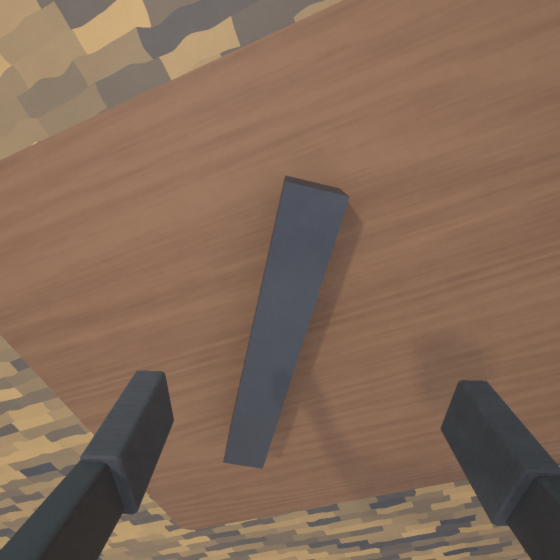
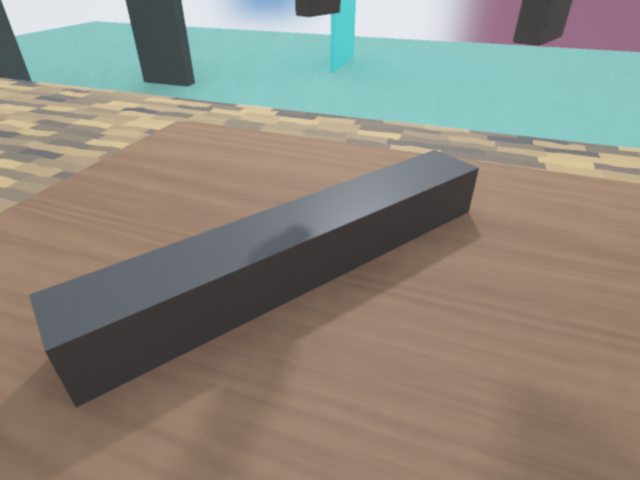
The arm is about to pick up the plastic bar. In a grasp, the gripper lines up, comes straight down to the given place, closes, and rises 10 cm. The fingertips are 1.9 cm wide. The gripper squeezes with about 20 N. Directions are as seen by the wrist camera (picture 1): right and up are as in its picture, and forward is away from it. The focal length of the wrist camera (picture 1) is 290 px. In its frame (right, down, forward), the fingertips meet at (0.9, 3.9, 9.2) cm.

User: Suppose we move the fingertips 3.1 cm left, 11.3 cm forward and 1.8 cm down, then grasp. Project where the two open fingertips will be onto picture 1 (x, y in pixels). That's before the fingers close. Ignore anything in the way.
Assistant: (187, 358) and (312, 361)

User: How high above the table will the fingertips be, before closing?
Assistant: 0.7 cm

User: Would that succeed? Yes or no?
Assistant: Yes
